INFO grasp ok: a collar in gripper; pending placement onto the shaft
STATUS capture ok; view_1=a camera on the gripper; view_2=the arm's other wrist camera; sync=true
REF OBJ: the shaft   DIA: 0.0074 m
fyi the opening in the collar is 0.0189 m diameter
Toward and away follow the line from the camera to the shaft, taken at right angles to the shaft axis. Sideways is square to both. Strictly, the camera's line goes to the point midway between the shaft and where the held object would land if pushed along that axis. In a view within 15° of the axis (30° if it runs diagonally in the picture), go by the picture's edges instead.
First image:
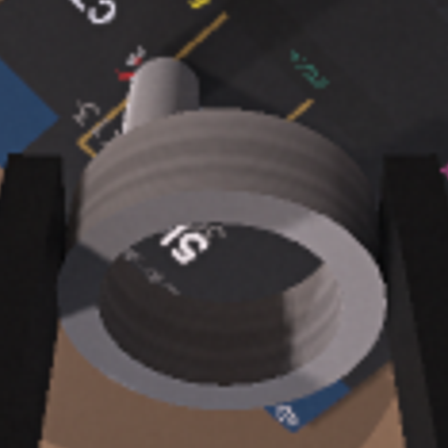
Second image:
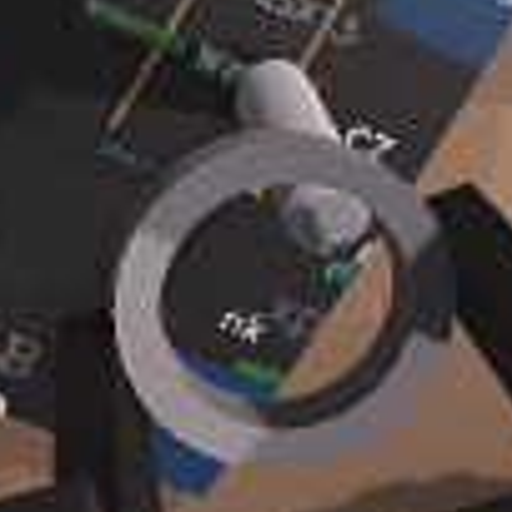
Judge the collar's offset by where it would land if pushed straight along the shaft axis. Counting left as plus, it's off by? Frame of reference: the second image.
6 mm
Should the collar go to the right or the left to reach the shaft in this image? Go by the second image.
The right
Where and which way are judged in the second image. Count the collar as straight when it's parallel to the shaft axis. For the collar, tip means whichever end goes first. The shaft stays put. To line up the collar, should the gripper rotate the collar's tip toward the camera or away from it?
Rotate the tip 18° toward the camera.
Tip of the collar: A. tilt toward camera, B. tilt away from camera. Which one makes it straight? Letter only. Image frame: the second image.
A
